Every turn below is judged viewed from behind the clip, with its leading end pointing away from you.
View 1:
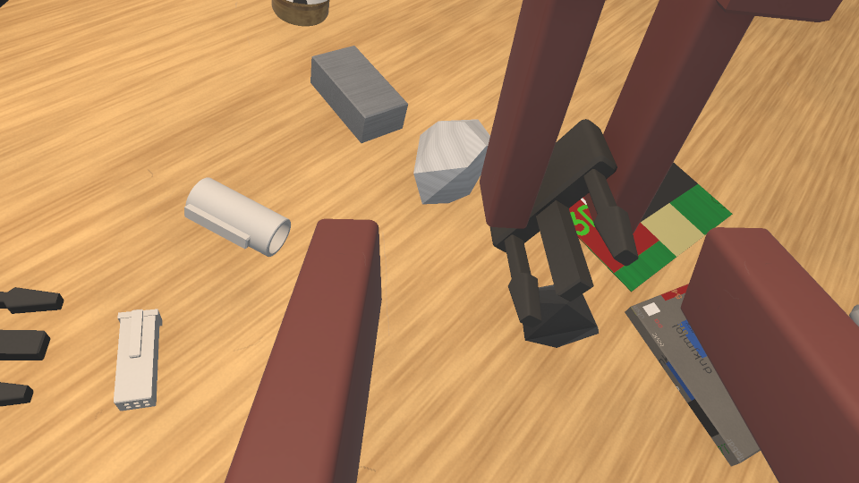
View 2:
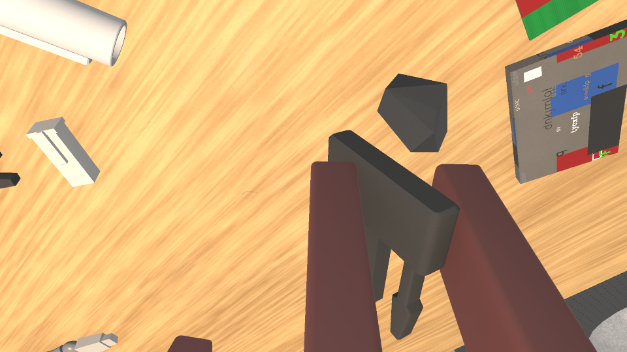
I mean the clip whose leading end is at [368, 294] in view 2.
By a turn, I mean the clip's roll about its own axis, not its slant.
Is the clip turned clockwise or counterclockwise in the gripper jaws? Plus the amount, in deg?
Counterclockwise, 31°
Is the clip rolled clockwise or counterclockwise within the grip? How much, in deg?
Counterclockwise, 31°
